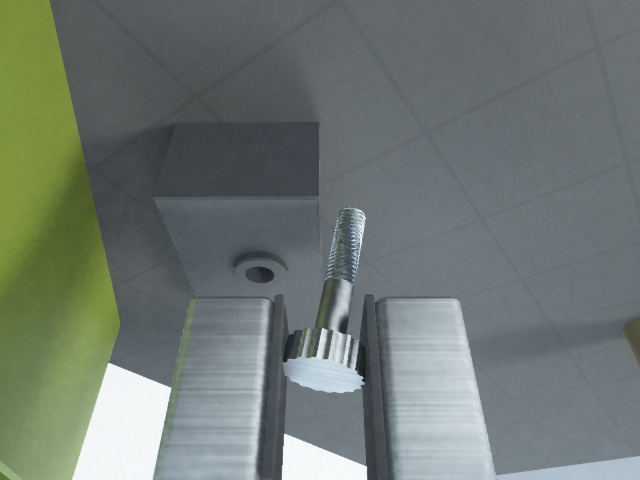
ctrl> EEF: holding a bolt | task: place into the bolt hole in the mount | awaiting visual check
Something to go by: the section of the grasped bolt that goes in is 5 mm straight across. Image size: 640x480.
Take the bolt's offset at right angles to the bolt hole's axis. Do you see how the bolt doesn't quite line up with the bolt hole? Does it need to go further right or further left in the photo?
It needs to go further left.
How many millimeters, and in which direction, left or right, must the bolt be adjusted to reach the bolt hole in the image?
17.5 mm, left
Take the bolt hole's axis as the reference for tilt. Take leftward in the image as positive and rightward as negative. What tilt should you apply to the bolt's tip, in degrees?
10°
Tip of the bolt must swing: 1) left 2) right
1
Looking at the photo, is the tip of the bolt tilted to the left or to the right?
To the right.
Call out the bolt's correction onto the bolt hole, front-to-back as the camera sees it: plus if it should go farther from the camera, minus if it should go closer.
+20.8 mm
